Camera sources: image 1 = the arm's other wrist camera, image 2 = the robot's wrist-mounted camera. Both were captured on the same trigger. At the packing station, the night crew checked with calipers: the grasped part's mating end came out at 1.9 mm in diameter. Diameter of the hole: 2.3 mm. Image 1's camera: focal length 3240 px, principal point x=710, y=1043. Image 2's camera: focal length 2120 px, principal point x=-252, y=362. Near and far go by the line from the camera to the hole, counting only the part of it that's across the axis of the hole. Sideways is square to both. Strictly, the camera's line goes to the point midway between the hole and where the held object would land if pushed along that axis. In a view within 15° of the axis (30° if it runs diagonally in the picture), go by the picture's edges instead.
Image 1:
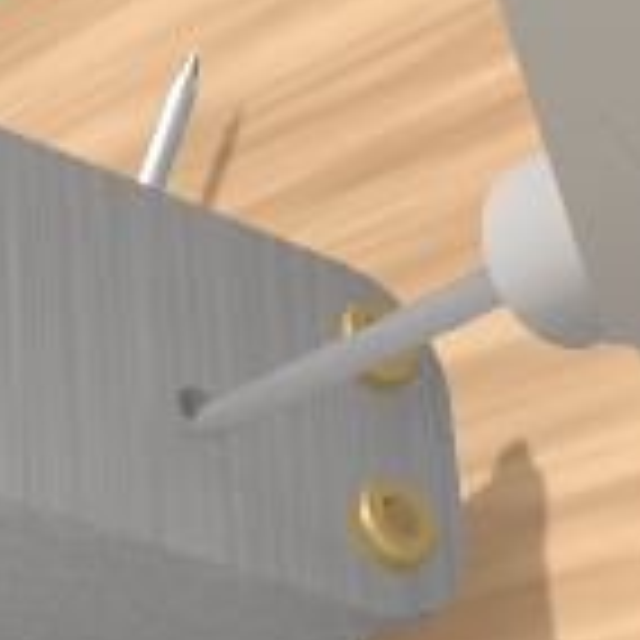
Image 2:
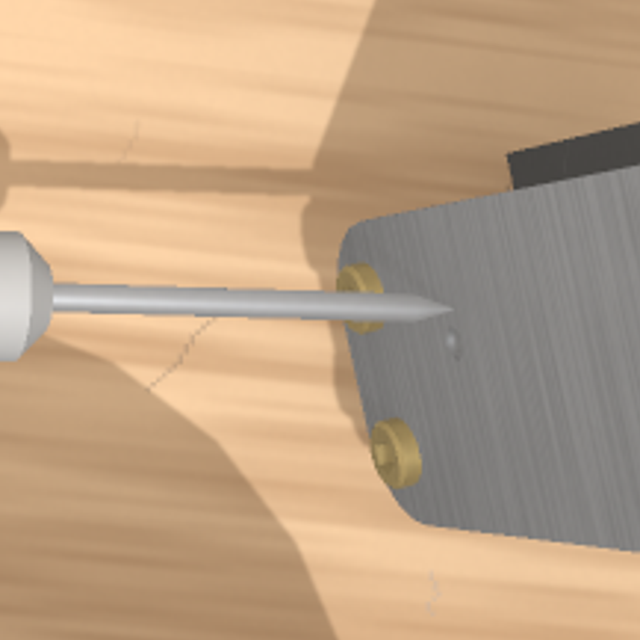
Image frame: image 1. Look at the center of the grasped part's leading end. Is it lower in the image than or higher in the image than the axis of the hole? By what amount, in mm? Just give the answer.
0.7 mm lower

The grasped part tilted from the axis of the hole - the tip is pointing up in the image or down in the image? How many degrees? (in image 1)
9° up

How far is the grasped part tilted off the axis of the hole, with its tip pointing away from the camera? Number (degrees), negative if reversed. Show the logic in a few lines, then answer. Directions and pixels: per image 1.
Tip at x=183, y=436
30 mm back along its center line: x=554, y=256
If it were straight, that would be at x=545, y=111
The difference has a component of 70.6 px closer to the camera
At about 13.03 px/mm, that's 70.6 / 13.03 = 5.4 mm
Its tail end leans asin(5.4 / 30) = 10° that way, so its tip points farther from the camera
Answer: 10

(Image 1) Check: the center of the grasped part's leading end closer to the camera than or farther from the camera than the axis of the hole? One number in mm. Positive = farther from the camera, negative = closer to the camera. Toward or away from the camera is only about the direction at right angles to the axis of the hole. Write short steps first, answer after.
Image 1: tip at x=183, y=436, hole at x=197, y=406
Image 2: tip at x=452, y=309, hole at x=454, y=343
Let g be the gap along the axis, d the offset away from image 1's camera, and s the offset downward in image 1
s ≈ 0.7 mm
In image 1 it looks -1.6 mm out along the axis: 0.74 g + 0.67 d = -1.6
In image 2 it looks -2.3 mm across the axis (down is positive): 0.71 d - 0.7 s = -2.3
Solving: g = 0.1 mm, d = -2.5 mm
Answer: -2.5
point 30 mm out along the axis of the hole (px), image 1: x=556, y=80
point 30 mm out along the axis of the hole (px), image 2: x=36, y=443
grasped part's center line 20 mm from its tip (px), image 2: x=165, y=300
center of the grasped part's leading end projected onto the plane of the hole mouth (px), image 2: x=454, y=308
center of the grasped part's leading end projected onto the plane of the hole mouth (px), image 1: x=181, y=438
